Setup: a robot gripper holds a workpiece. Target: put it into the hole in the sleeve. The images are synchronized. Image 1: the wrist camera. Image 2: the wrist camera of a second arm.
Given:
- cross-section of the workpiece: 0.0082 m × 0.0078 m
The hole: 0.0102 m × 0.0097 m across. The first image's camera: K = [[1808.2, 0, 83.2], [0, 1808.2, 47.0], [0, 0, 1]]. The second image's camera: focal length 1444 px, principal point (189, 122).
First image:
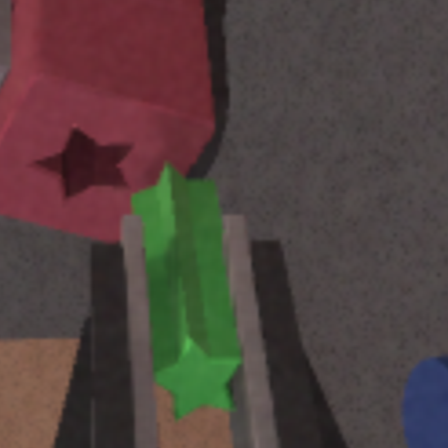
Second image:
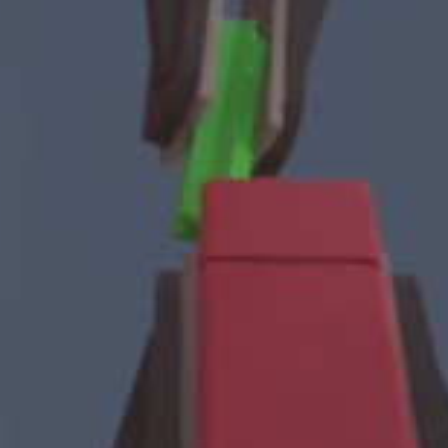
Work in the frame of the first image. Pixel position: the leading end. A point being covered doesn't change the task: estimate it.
(175, 197)
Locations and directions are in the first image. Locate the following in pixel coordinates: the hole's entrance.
(88, 167)
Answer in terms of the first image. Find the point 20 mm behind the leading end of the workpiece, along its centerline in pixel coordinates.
(188, 306)
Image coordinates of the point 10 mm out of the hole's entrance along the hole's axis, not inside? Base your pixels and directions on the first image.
(90, 247)
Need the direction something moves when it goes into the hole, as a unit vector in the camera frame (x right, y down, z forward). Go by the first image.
[-0.02, -0.68, 0.73]
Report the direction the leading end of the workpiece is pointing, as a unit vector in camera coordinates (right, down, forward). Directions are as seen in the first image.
[-0.01, -0.39, 0.92]
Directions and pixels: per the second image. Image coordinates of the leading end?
(203, 234)
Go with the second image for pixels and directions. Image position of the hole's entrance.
(280, 245)
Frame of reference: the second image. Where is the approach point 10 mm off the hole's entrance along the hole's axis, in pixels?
(276, 194)
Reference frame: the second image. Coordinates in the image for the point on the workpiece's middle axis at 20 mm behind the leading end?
(225, 103)
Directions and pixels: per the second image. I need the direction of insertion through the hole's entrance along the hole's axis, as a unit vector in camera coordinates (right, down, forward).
[-0.01, 0.54, -0.84]
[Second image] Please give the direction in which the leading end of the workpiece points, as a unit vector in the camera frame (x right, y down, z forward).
[-0.15, 0.77, -0.62]
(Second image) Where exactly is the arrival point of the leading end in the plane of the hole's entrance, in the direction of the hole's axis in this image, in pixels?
(203, 241)
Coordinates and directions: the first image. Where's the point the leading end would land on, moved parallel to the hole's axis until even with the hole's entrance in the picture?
(174, 187)
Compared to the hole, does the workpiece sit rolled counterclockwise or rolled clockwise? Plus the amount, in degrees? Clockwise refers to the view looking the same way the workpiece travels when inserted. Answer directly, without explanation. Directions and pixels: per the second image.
2° clockwise
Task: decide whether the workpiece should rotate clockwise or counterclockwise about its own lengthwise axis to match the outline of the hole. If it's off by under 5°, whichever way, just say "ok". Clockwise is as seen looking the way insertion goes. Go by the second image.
ok
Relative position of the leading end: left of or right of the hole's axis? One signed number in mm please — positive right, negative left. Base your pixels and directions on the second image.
-8.9
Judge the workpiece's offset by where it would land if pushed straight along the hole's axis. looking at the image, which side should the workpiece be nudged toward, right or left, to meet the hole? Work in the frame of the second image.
right
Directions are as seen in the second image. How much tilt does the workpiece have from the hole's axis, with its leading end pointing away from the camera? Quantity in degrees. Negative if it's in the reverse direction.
18
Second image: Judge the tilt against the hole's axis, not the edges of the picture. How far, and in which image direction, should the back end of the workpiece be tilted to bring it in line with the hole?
9° to the left
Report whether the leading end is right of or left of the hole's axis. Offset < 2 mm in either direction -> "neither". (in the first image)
right
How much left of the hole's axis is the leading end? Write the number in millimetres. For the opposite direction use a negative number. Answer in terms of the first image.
-8.2
